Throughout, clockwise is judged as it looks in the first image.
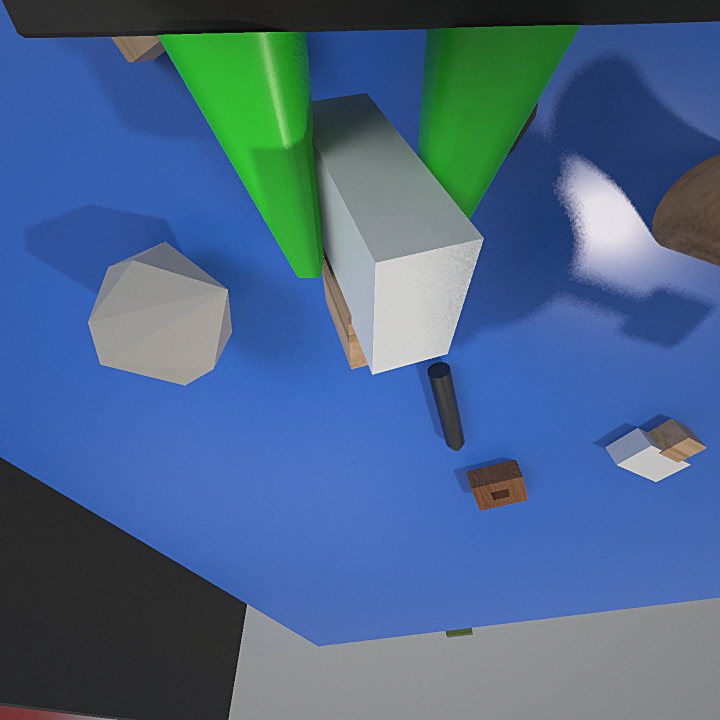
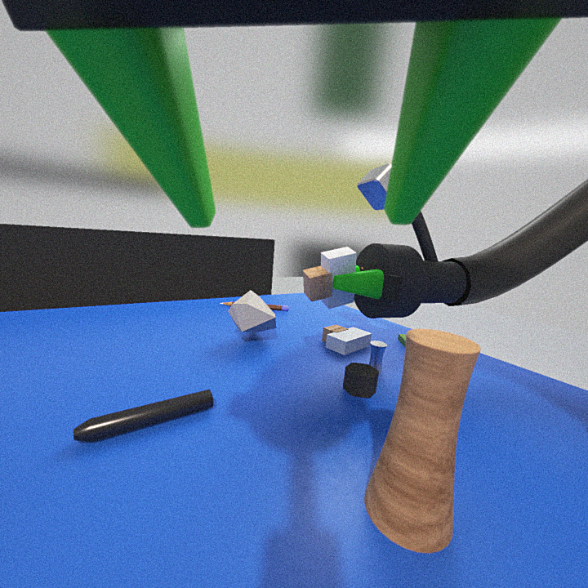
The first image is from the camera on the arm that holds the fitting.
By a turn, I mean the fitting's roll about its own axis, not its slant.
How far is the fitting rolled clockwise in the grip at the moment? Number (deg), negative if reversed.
-17
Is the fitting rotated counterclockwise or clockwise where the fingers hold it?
Counterclockwise
